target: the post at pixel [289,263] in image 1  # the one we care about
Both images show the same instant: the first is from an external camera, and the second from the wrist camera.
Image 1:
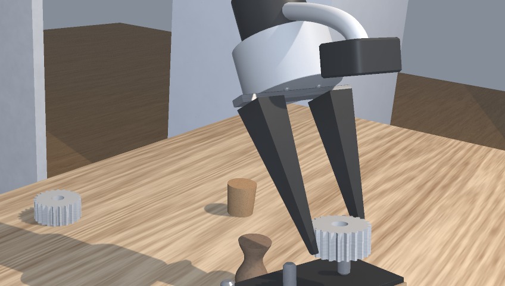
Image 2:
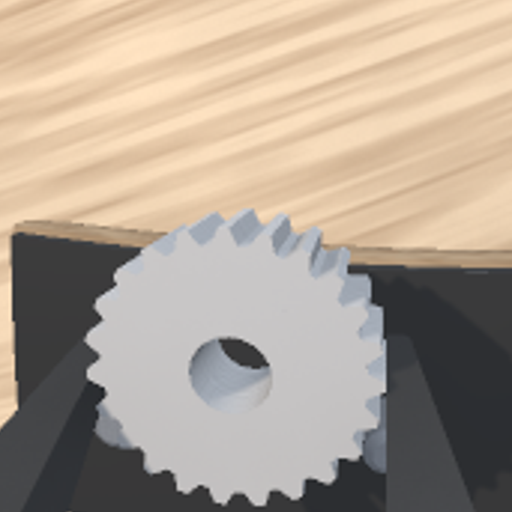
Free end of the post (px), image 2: x=388, y=456
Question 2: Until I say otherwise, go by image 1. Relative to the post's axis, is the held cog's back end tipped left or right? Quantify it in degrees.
0°
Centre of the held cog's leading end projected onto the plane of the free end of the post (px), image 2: x=263, y=316
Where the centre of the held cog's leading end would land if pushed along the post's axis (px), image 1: x=339, y=267
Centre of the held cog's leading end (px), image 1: x=339, y=250
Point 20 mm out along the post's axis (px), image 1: x=289, y=239
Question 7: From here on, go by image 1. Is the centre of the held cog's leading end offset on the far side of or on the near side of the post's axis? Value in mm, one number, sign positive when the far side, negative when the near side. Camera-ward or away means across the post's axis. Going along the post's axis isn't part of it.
-6.1
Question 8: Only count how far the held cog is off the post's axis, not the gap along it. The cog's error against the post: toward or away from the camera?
Toward
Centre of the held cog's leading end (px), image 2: x=252, y=335
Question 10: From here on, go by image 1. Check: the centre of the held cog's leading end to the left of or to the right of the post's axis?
Right
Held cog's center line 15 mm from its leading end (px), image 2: x=238, y=361
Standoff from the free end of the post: 13.3 mm
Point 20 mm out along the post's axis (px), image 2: x=389, y=501
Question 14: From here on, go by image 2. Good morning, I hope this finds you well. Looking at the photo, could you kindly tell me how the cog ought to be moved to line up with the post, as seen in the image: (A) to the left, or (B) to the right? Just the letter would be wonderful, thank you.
B
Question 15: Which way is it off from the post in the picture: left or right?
Left
